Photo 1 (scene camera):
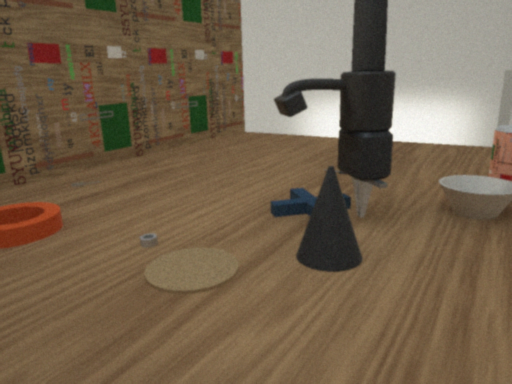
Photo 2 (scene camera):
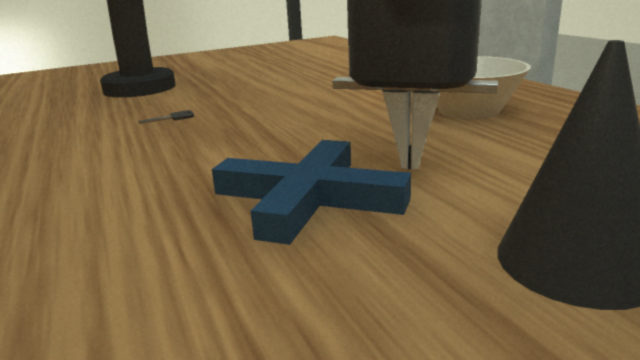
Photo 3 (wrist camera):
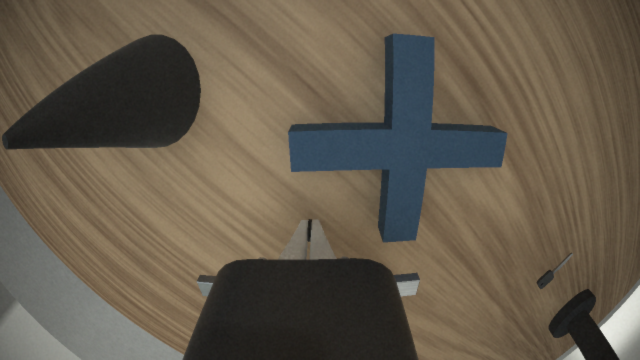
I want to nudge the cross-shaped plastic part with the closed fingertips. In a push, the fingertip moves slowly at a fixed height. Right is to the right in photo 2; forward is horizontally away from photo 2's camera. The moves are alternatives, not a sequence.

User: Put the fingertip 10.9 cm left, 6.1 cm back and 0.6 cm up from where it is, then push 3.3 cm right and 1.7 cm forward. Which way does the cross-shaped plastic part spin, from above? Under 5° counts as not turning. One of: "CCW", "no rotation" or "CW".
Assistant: CCW

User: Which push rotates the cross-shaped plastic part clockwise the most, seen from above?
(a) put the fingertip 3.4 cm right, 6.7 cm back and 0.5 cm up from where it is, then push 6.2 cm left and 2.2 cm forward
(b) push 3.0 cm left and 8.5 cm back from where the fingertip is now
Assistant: (b)

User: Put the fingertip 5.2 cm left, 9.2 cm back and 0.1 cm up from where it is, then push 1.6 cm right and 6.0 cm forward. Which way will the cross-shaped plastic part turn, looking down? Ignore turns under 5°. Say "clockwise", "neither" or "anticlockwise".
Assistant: anticlockwise

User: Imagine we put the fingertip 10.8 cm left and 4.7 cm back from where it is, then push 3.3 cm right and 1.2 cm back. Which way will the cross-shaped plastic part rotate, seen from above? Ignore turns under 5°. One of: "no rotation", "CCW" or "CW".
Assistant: CCW

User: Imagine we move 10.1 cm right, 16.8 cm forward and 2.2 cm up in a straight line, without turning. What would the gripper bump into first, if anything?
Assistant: The bowl

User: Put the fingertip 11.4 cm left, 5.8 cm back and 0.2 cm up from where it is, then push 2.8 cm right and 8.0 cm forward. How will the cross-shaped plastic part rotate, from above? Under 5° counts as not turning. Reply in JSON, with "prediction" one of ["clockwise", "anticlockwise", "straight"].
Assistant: {"prediction": "clockwise"}

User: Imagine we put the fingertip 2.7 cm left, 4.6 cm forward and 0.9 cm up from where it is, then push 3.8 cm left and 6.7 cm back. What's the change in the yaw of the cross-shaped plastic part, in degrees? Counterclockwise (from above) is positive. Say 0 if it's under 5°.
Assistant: 0

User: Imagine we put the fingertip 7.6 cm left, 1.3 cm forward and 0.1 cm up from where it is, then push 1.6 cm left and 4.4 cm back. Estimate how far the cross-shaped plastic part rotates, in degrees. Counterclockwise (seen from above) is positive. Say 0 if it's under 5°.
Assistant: 17

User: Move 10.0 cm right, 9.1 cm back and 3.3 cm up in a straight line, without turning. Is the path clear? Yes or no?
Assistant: Yes

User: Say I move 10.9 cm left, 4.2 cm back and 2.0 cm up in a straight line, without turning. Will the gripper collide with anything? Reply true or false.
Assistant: true

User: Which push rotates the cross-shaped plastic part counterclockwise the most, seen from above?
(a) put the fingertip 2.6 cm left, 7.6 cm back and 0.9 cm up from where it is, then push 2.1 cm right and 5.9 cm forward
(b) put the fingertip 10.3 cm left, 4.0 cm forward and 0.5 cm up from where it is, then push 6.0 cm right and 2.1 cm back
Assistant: (a)

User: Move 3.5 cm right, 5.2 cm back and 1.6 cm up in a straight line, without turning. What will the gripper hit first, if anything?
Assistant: Nothing

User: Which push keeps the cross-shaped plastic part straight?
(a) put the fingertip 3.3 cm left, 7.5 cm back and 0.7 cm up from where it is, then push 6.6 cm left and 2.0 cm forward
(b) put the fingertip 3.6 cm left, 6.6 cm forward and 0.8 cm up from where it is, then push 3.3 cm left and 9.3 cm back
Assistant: (b)
